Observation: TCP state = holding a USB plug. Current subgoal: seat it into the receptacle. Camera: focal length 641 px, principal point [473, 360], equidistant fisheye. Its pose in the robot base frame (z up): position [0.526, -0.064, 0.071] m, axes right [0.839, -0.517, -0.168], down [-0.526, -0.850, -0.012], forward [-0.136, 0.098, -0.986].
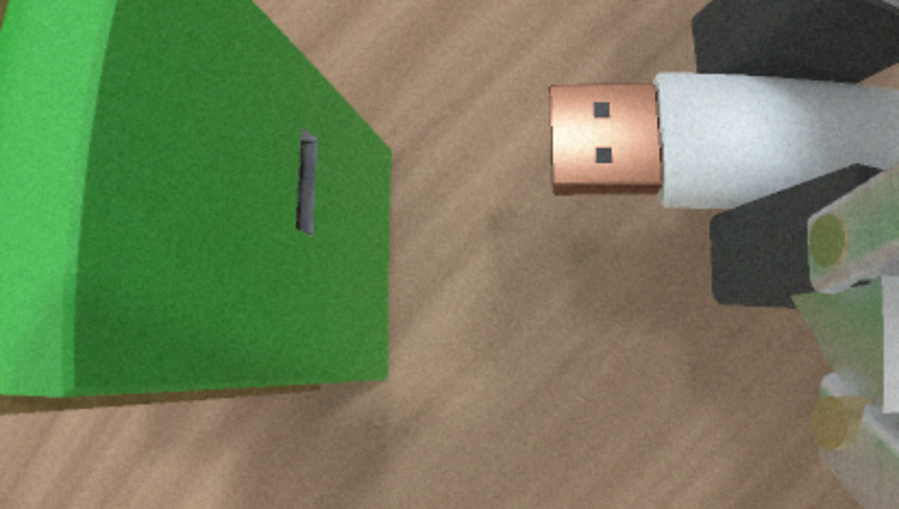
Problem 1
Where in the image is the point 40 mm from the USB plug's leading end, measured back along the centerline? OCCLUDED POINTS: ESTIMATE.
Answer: [884, 150]
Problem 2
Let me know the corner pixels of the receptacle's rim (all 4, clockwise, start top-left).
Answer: [301, 126], [317, 139], [312, 236], [295, 228]
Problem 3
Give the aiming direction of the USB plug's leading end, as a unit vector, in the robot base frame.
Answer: [-0.85, 0.53, 0.00]
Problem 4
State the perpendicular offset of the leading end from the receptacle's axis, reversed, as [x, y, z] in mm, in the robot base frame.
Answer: [-2.0, -3.2, 2.1]
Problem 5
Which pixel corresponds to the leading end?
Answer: [551, 140]
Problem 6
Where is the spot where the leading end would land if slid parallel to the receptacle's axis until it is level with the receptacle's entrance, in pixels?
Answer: [315, 156]
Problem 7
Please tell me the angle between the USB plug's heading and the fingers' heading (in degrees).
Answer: 69°
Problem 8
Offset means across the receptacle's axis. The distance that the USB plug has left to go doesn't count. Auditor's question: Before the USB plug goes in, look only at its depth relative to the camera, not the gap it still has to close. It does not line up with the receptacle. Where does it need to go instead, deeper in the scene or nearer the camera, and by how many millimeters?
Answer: Nearer the camera, 3.3 mm
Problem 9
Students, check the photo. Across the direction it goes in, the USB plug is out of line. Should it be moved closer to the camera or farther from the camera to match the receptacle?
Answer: Closer
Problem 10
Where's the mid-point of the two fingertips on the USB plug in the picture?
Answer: [761, 159]
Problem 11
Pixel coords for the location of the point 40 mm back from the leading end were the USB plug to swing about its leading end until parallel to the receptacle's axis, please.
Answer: [884, 150]
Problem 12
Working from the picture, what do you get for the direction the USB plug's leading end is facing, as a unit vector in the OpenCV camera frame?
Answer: [-0.99, 0.00, 0.17]
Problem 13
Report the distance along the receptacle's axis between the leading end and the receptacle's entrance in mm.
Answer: 28.1 mm
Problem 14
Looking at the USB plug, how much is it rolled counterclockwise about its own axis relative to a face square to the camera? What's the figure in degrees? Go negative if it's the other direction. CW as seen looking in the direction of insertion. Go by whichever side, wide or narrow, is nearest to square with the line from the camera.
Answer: -20
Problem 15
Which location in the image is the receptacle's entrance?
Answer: [306, 181]
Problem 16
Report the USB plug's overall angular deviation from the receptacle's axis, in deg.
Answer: 0°
